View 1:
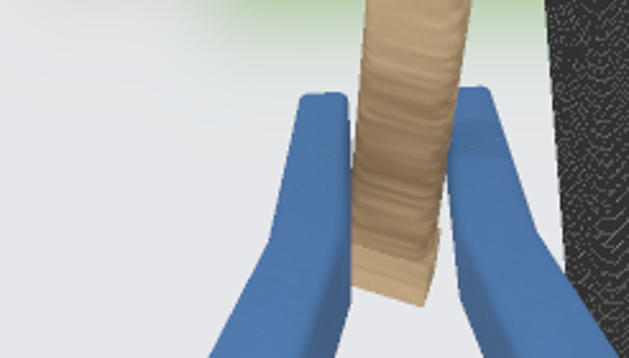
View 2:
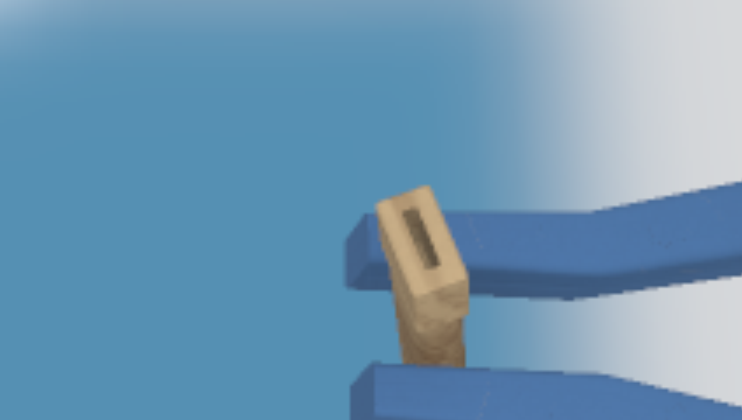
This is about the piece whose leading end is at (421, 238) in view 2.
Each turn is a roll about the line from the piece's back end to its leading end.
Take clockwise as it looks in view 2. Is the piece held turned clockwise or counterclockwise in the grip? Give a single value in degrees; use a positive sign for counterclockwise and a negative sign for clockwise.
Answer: 18
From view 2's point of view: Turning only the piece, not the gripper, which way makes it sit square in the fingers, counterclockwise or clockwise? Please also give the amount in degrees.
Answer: Clockwise, 18°
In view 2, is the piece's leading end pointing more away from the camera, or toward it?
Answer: Toward
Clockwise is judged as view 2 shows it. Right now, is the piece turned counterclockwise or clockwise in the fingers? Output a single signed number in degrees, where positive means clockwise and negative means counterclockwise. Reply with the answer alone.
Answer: -18
